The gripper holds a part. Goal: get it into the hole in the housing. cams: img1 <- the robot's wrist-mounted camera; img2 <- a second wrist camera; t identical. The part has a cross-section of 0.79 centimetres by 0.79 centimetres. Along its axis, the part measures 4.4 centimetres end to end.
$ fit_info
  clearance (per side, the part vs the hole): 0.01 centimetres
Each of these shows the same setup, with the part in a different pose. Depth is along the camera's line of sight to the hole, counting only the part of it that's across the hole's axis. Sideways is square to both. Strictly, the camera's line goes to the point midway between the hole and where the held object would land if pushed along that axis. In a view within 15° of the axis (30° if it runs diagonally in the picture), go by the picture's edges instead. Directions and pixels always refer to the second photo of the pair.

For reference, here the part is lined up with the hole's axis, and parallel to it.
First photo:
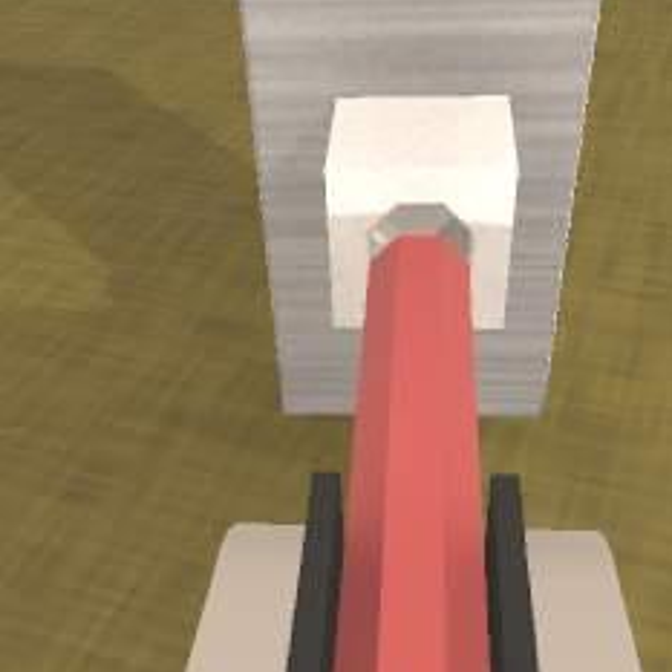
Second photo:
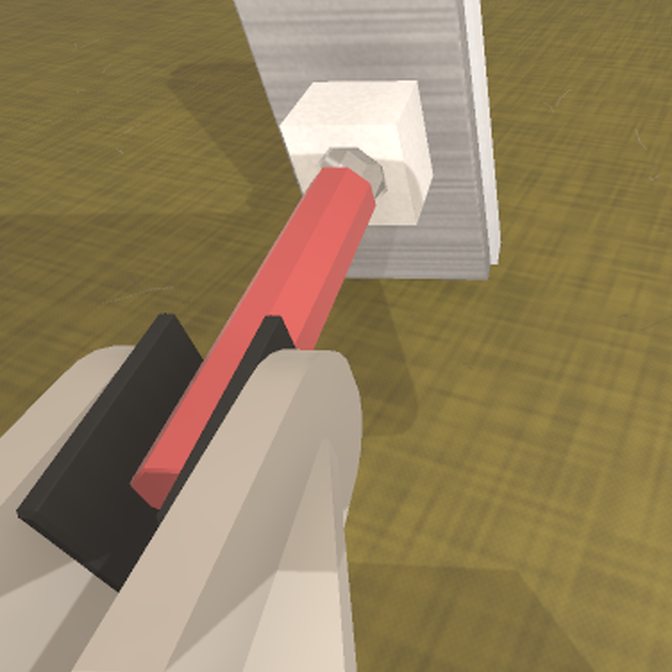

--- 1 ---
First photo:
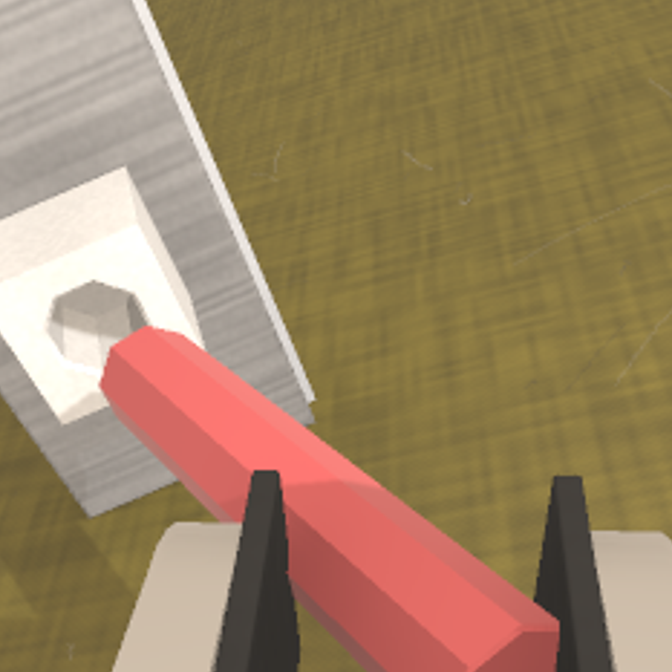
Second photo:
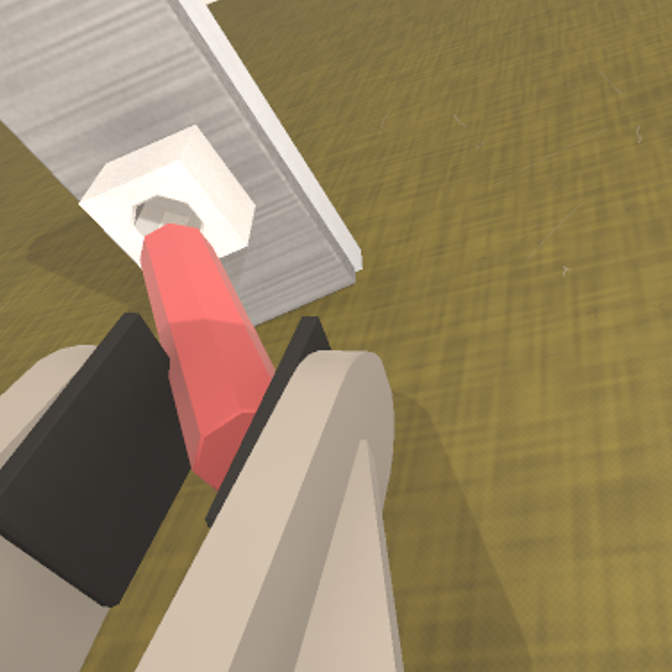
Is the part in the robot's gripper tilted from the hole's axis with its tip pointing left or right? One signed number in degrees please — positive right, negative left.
-12
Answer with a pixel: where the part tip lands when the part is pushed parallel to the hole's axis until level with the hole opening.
(191, 215)

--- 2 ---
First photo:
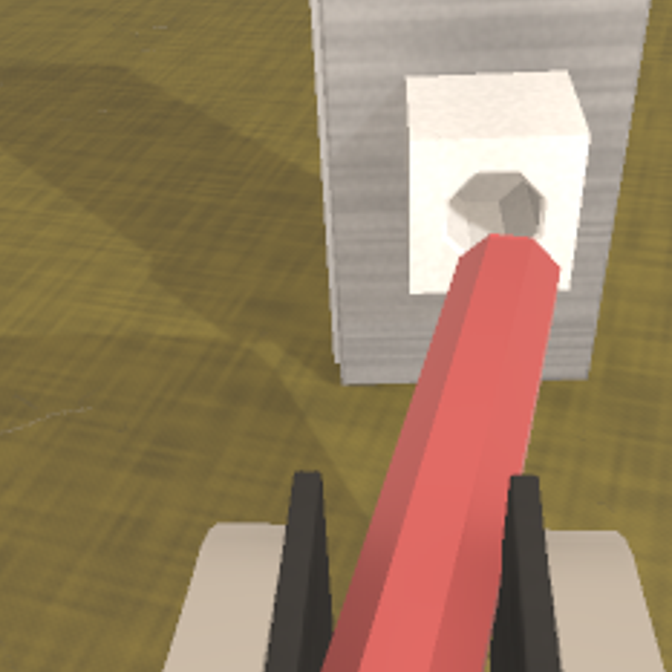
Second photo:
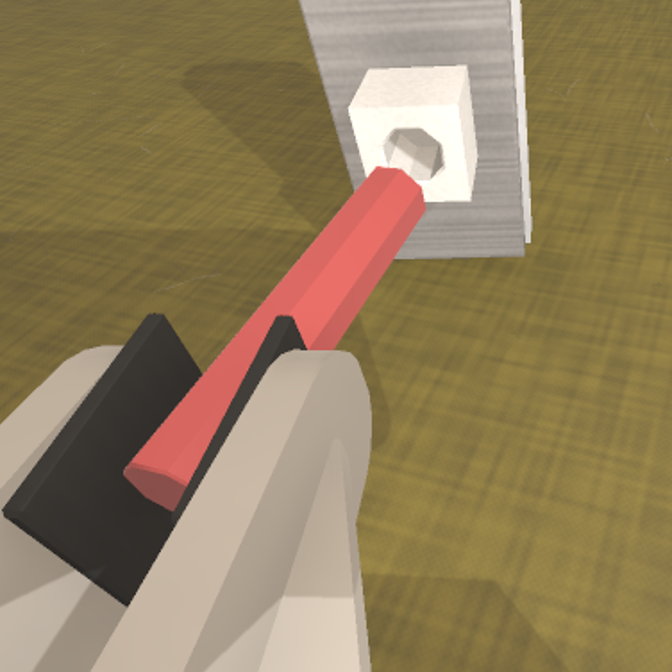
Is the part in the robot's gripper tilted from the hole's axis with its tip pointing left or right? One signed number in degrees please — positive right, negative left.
12
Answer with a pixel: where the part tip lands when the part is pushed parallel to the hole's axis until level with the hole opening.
(410, 148)

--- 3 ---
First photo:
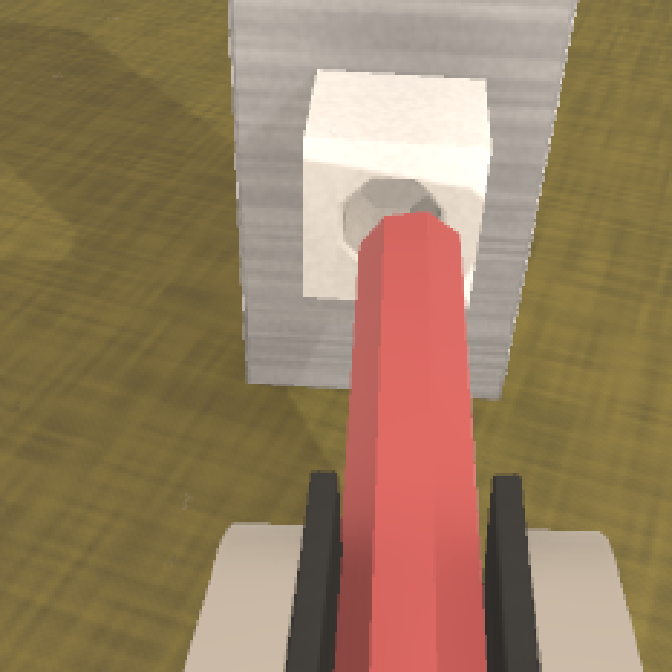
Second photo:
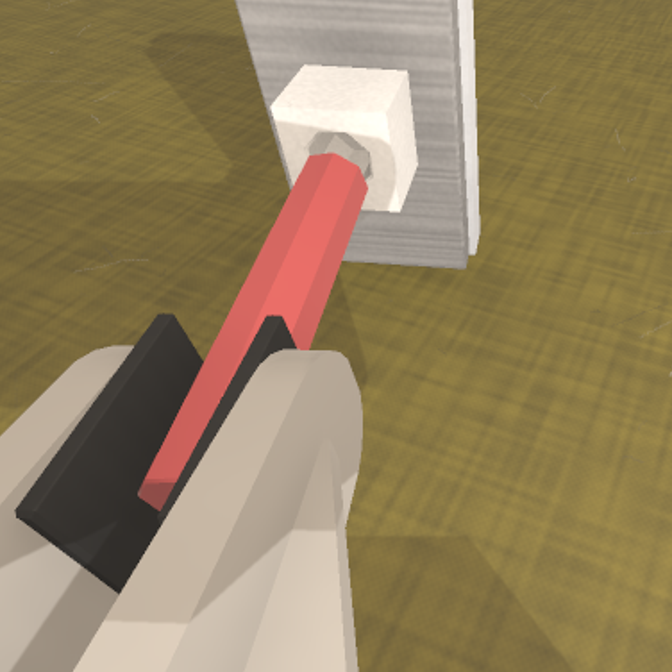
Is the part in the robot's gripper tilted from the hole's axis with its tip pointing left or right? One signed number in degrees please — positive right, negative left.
-3
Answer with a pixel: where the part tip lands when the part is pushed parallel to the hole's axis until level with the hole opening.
(349, 153)

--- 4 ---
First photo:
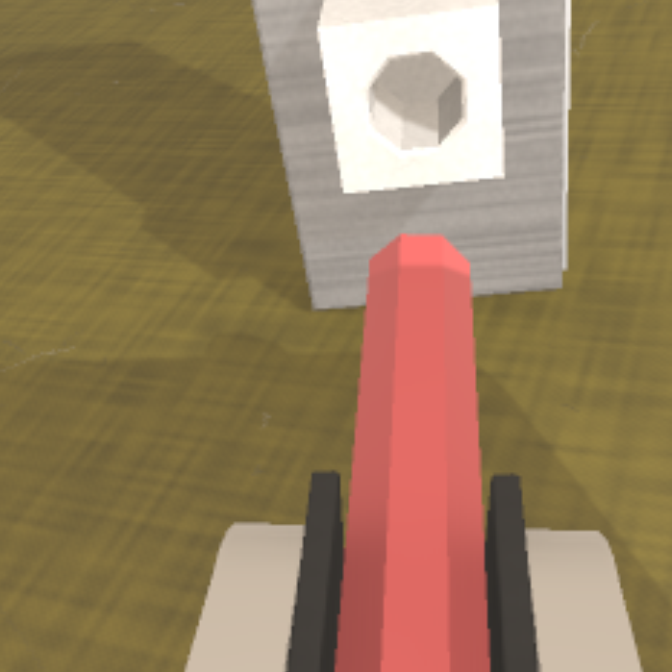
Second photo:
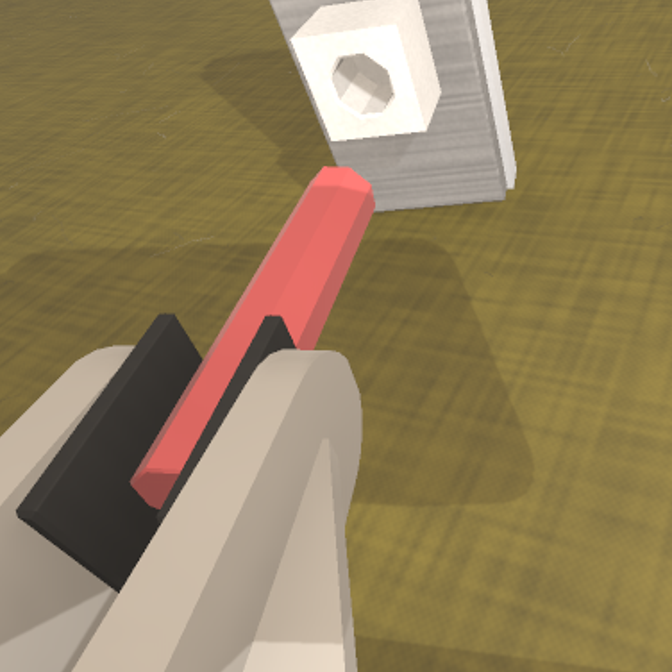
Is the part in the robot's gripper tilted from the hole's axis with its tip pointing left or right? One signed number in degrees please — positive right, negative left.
0
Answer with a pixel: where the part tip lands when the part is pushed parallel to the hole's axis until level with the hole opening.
(375, 131)

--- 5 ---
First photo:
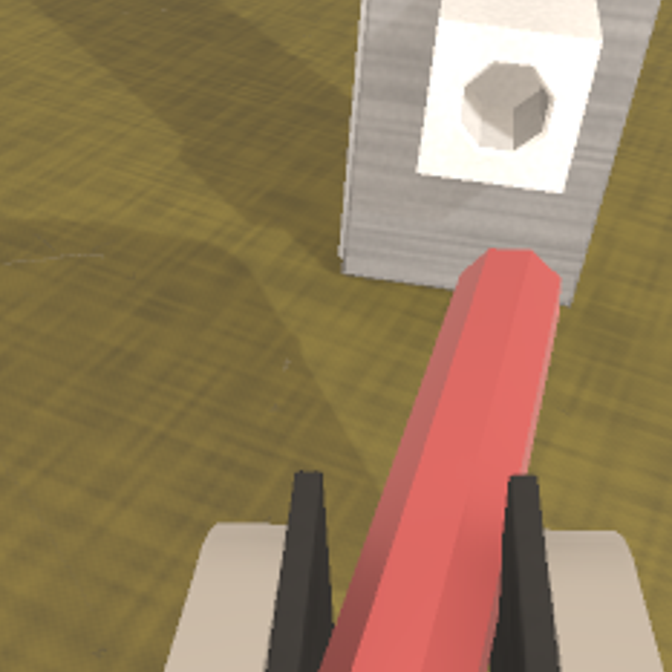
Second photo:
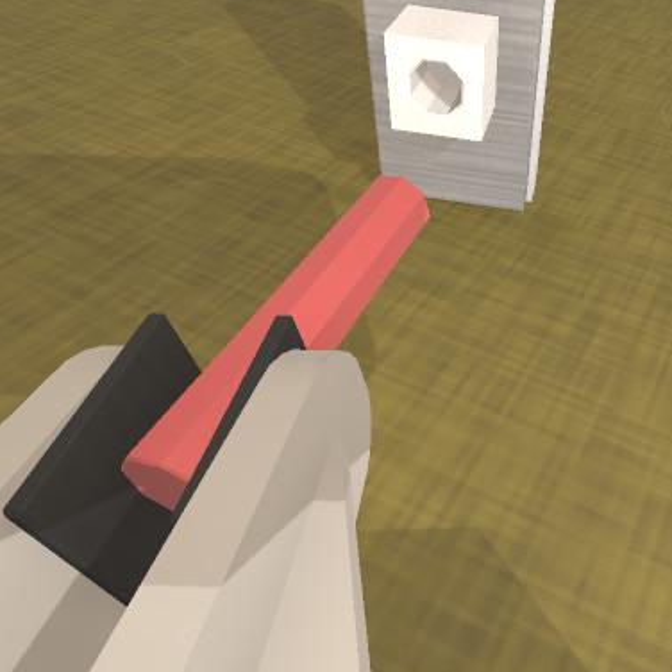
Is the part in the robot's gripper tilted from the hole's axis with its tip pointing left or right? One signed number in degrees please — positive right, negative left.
7
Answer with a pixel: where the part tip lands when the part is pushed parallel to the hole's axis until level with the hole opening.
(445, 114)
